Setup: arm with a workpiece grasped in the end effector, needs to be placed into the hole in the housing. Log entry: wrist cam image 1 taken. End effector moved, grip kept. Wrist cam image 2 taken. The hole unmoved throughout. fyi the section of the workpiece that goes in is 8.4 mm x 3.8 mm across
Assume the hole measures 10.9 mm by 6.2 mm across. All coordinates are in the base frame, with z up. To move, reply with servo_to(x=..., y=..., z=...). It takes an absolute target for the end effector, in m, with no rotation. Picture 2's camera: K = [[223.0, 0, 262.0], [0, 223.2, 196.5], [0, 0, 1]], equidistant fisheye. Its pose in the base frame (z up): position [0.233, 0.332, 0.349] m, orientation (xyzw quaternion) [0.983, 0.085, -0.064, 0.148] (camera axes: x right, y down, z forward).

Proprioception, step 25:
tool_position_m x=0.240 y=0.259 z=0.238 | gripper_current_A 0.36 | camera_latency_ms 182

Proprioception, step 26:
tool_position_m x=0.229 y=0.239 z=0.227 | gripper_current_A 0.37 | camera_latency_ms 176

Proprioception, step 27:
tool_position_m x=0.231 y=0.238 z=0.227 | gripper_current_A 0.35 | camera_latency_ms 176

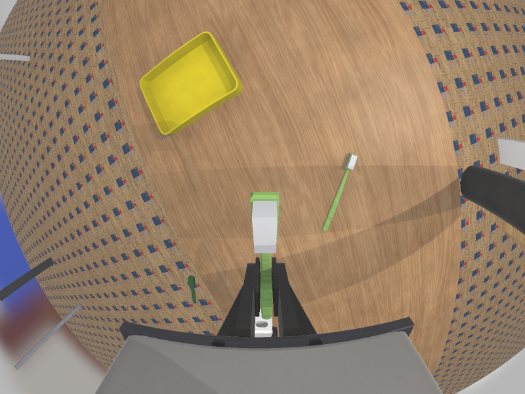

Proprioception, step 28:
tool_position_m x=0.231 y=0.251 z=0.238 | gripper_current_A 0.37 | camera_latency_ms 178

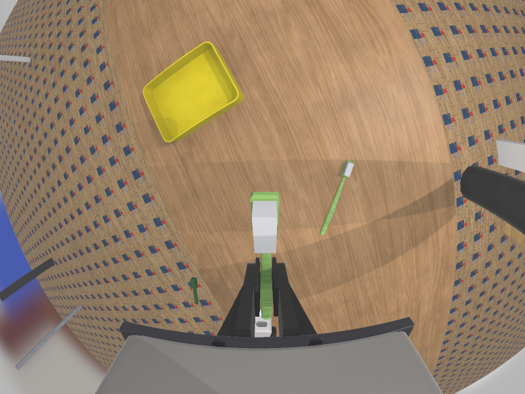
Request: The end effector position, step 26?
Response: x=0.229 y=0.239 z=0.227
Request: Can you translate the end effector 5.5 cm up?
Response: servo_to(x=0.231, y=0.251, z=0.293)
